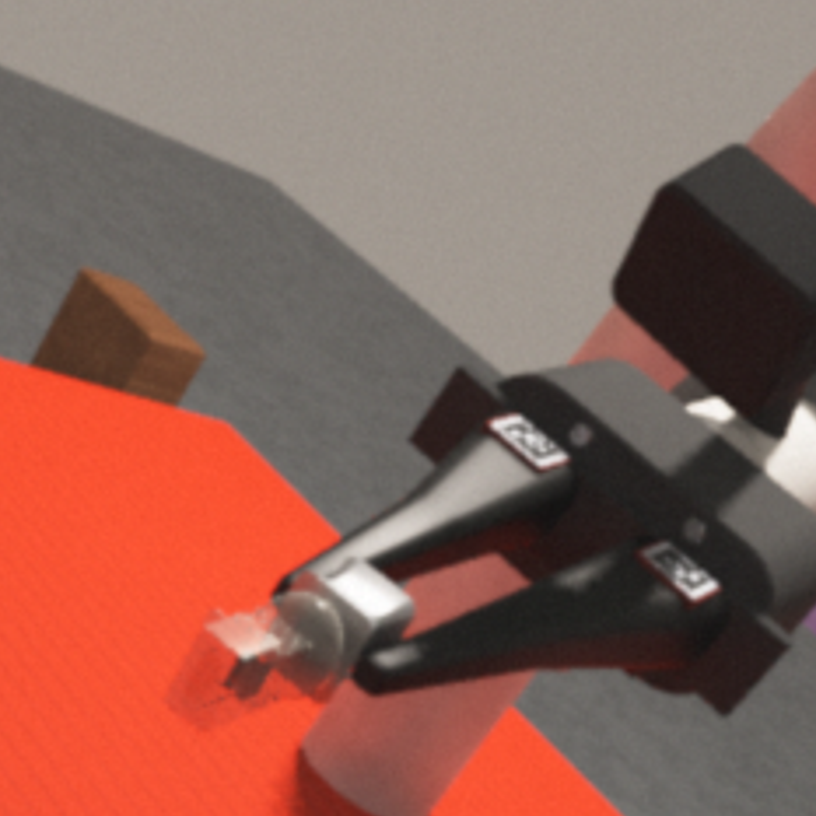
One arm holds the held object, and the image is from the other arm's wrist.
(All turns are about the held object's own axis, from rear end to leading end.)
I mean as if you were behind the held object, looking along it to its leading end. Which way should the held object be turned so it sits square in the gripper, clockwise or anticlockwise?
Anticlockwise
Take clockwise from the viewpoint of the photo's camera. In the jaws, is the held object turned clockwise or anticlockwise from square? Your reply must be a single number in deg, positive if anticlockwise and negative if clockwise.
4
